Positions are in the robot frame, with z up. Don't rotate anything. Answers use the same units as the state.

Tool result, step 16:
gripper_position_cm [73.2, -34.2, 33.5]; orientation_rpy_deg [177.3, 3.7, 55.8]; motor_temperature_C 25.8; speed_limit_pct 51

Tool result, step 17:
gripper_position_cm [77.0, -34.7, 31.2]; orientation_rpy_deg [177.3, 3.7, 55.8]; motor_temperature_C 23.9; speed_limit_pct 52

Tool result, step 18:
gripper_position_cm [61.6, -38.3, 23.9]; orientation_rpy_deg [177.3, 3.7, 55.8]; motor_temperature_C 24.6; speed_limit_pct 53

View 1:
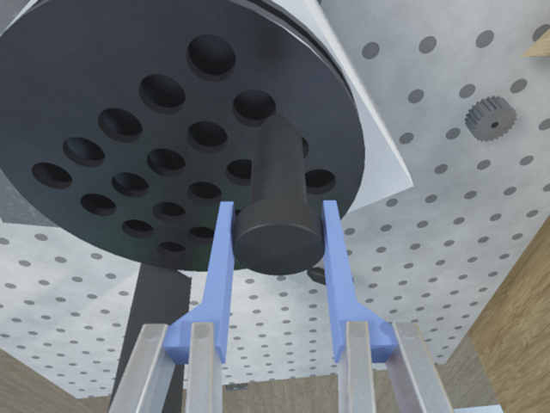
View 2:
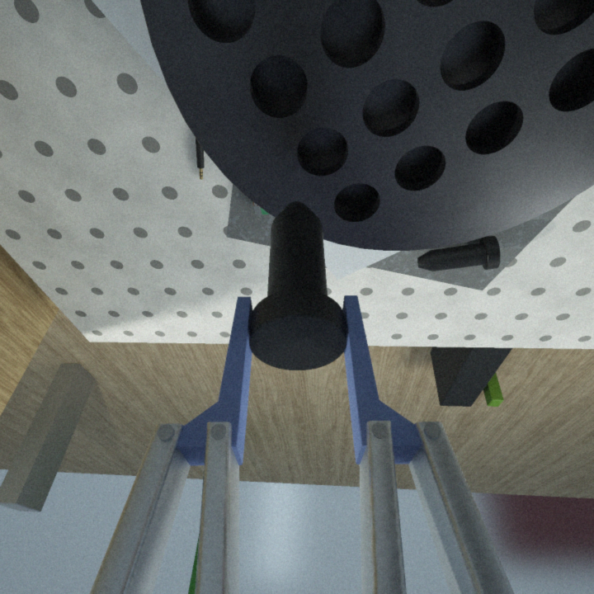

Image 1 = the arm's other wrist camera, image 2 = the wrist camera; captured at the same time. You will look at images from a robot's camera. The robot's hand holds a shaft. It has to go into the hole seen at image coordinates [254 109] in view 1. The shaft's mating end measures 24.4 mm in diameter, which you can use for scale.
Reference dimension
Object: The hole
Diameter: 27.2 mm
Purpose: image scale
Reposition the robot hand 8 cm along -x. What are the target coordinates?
[53.6, -38.3, 23.9]
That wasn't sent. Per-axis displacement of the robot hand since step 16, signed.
[-11.6, -4.1, -9.6]
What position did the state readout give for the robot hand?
[61.6, -38.3, 23.9]
